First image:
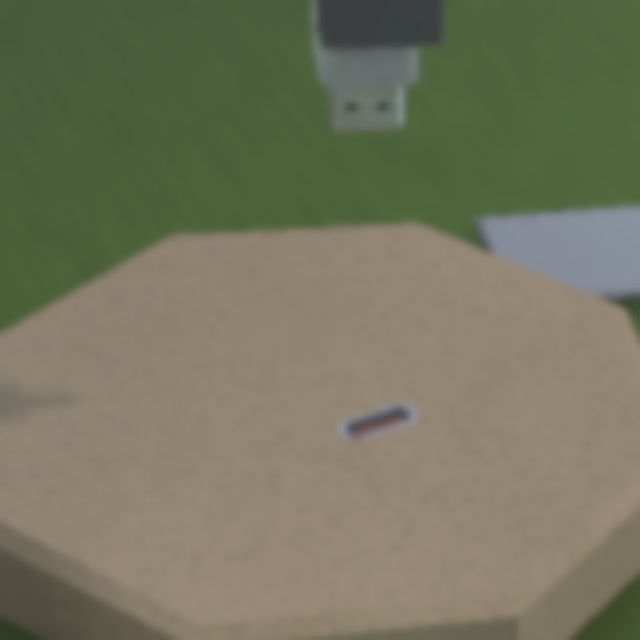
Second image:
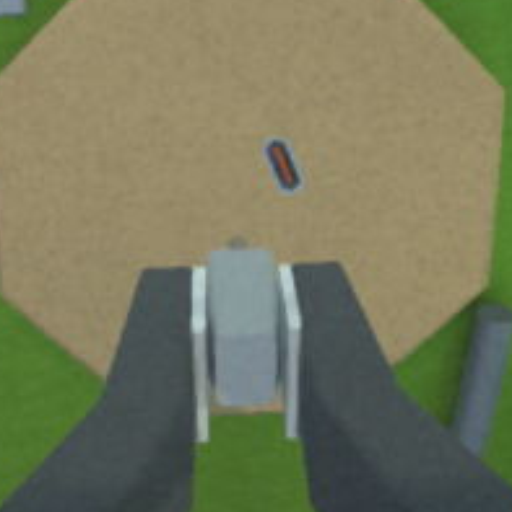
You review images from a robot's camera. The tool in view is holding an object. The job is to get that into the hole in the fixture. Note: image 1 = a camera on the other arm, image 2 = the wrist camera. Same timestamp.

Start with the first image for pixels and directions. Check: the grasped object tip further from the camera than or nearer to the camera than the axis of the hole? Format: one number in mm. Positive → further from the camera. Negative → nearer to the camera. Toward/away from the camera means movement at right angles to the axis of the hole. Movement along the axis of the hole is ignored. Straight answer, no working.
8
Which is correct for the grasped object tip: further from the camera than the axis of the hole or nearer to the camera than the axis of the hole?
Further
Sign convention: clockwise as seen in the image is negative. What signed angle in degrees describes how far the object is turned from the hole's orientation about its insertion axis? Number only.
-21
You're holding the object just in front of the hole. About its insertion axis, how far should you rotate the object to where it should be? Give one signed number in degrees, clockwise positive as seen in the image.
-21°
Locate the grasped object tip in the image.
(366, 126)
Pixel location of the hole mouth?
(378, 422)
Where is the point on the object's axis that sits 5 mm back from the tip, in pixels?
(366, 88)
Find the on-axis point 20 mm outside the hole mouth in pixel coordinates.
(376, 287)
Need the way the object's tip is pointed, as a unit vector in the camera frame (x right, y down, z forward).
[-0.10, 0.82, 0.56]
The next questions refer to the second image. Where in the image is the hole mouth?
(283, 165)
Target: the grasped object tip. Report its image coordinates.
(238, 264)
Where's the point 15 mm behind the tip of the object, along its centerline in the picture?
(242, 321)
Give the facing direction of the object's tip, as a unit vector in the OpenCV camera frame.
[0.04, -0.23, 0.97]
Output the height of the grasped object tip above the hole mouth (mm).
37
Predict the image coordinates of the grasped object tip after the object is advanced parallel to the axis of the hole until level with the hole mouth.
(231, 166)
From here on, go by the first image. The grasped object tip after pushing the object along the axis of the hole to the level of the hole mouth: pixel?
(370, 384)
